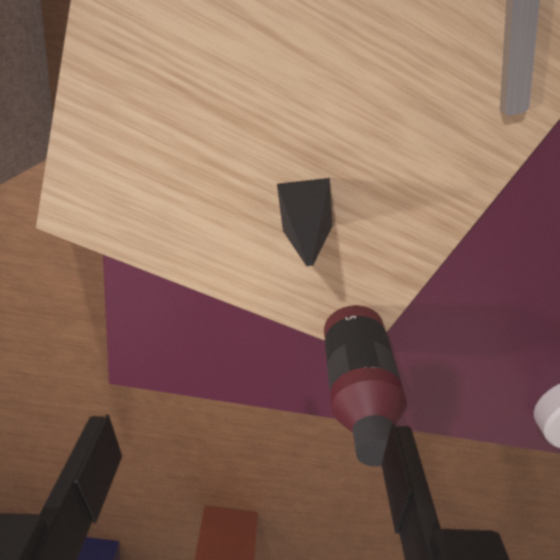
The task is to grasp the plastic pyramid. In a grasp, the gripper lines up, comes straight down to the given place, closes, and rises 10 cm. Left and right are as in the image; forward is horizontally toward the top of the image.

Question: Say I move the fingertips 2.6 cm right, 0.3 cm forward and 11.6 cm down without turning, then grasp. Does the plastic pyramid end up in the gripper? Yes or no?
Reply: Yes
